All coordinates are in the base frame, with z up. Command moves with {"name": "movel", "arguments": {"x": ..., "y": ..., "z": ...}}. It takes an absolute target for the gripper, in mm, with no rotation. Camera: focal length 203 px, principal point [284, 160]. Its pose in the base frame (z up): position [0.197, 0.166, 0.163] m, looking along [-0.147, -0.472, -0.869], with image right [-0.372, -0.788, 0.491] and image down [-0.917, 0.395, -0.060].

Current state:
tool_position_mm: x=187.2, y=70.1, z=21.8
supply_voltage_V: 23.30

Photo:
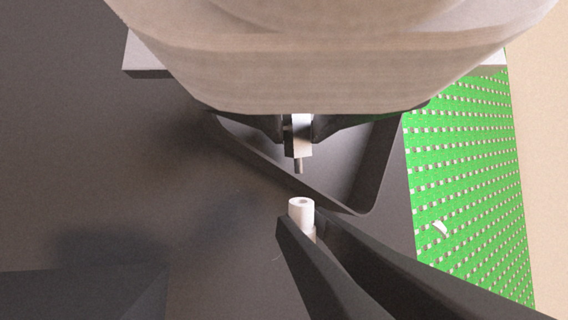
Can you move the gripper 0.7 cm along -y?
{"name": "movel", "arguments": {"x": 187.2, "y": 63.1, "z": 21.8}}
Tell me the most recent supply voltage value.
23.30 V
